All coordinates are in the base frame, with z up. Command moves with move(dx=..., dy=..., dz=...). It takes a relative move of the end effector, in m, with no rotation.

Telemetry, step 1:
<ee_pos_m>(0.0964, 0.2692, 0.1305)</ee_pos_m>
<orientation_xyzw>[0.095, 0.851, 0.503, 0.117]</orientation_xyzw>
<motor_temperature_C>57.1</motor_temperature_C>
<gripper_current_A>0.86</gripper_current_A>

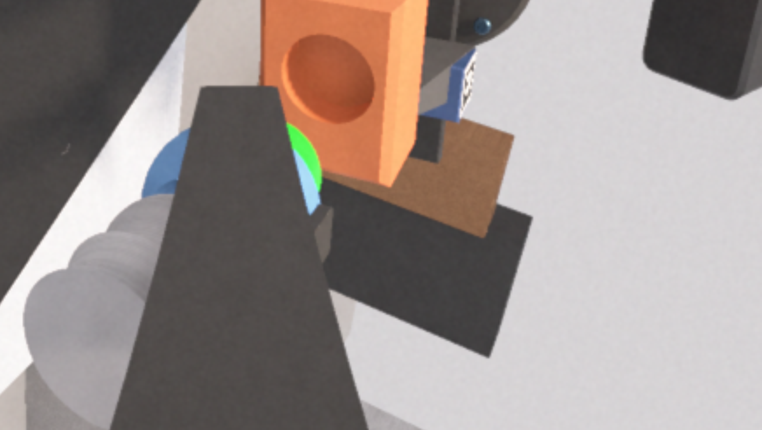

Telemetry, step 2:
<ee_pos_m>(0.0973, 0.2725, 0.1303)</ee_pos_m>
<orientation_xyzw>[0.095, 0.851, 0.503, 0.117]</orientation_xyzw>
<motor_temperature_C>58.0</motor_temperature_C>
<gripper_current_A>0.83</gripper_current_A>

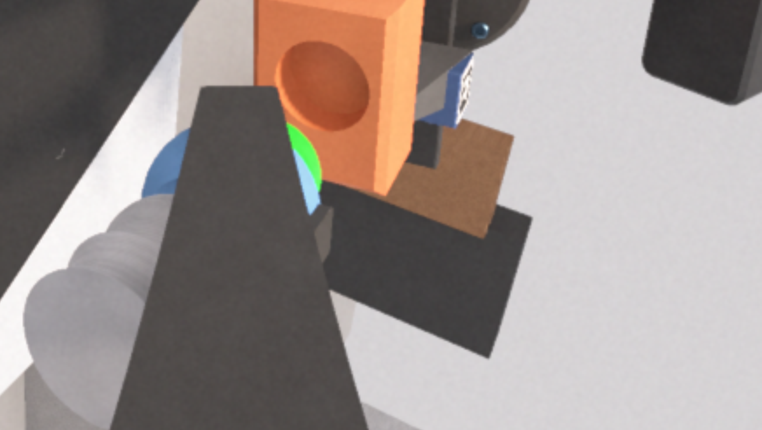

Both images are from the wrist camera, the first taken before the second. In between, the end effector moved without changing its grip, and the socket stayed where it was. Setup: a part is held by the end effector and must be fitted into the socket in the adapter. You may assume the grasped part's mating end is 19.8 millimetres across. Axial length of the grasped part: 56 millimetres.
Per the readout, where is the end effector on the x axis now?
0.0973 m

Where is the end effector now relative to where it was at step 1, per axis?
(0.0009, 0.0033, -0.0002)

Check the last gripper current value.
0.83 A
